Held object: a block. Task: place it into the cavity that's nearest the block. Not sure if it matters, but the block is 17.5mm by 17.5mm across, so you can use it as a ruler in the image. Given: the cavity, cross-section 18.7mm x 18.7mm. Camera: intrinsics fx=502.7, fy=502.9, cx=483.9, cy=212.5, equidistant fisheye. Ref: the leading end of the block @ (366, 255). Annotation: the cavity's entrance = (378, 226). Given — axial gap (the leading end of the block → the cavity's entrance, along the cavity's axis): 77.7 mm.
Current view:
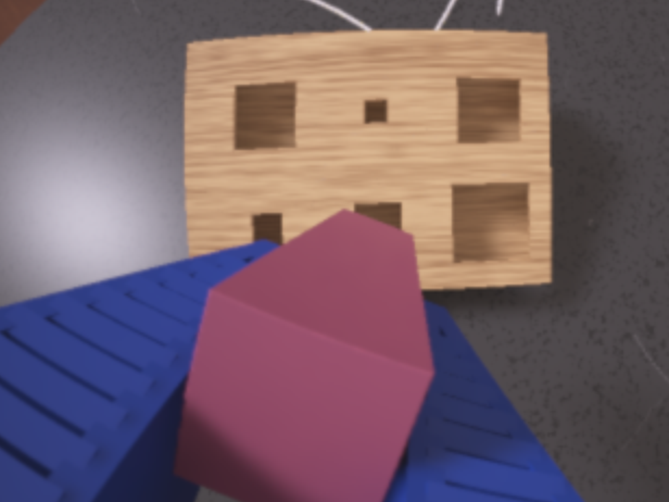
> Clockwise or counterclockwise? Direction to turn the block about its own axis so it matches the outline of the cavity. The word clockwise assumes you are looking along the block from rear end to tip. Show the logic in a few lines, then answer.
Across its tip, its midline runs from (331, 242) to (400, 268)
Matched to the cavity, that would run from (329, 256) to (402, 254)
So it's rolled about 23° clockwise
Final answer: counterclockwise

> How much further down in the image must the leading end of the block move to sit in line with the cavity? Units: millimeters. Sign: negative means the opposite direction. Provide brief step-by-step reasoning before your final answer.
Tip at (366, 255), cavity at (378, 226)
Gap along the axis ≈ 77.7 mm
Pushed straight in, it lands at (379, 224)
Its miss has a component of 1.9 px up in the image
Scale that way ≈ 2.56 px/mm
Offset = 1.9 / 2.56 = 0.7 mm
Final answer: 0.7

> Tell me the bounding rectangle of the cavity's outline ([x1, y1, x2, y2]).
[353, 201, 402, 251]

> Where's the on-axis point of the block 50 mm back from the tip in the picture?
(339, 314)

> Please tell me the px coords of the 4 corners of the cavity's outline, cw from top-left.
(353, 203), (401, 201), (402, 249), (355, 251)

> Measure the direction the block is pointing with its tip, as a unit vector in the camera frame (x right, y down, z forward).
[-0.16, -0.08, 0.98]

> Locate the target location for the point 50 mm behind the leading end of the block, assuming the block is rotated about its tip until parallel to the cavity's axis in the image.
(342, 311)
